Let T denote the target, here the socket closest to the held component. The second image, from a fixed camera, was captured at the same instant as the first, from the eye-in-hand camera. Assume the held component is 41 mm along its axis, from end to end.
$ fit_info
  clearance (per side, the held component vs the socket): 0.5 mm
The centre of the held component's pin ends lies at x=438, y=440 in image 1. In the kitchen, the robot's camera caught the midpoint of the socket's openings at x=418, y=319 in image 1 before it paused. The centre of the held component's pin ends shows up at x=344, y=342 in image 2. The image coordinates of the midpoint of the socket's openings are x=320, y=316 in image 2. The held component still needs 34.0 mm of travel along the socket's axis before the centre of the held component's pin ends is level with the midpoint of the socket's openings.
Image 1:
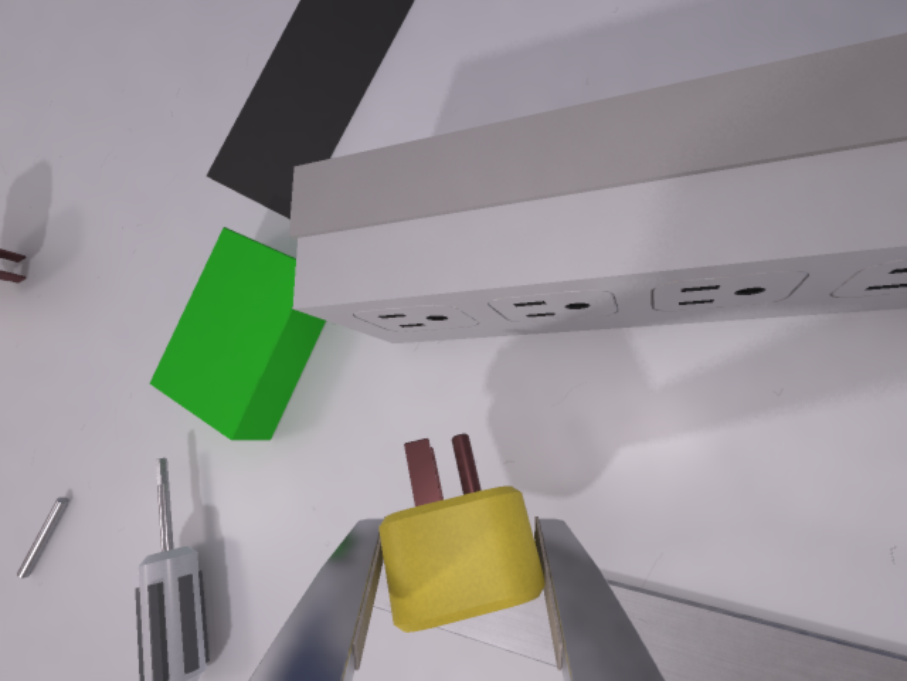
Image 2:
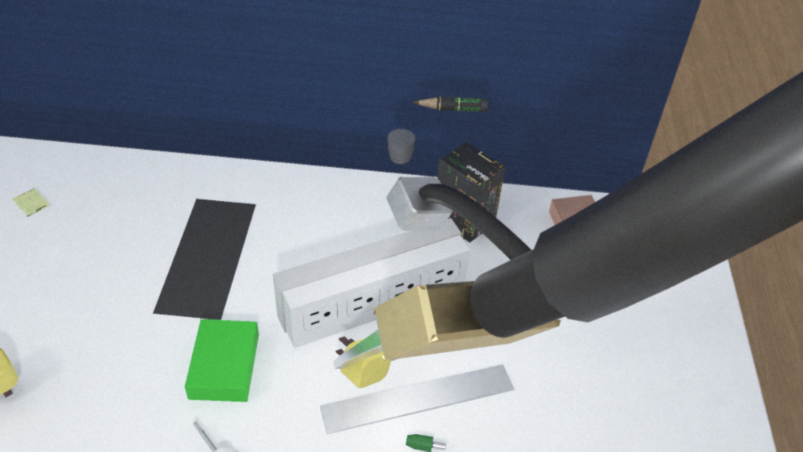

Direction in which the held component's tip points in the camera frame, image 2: [-0.66, -0.48, 0.57]

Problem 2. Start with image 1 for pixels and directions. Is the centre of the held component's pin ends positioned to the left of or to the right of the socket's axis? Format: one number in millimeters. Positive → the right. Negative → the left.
6.0

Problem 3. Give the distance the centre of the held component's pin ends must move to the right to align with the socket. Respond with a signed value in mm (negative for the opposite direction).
-6.0

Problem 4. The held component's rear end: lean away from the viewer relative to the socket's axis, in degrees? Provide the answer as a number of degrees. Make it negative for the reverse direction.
-13
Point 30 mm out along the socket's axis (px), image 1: x=416, y=425
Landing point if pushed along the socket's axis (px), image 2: x=328, y=312
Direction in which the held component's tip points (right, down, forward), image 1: [-0.23, -0.90, 0.38]
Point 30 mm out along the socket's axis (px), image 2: x=333, y=343
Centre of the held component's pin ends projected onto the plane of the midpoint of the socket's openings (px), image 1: x=439, y=316
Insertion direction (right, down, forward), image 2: [-0.42, -0.66, 0.62]
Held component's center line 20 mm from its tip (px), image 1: x=454, y=518

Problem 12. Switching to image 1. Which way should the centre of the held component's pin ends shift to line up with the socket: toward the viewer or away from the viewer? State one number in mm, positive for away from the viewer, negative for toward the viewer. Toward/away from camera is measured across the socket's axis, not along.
5.1

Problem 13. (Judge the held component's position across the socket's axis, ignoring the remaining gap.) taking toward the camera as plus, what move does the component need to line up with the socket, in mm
-5.1 mm

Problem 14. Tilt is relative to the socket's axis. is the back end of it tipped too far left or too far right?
right

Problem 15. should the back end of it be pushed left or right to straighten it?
left

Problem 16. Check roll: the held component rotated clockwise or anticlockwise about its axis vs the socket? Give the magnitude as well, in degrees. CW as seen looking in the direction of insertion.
20 degrees clockwise

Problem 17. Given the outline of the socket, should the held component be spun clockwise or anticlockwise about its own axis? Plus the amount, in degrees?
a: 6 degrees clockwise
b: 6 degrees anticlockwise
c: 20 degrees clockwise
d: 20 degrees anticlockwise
d

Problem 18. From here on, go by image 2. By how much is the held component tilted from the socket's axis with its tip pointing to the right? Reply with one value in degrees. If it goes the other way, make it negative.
-17

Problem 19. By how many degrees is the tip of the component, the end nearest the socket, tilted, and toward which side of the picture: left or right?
17° to the left

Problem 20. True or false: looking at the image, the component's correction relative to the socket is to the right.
False

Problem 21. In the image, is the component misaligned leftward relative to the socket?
No
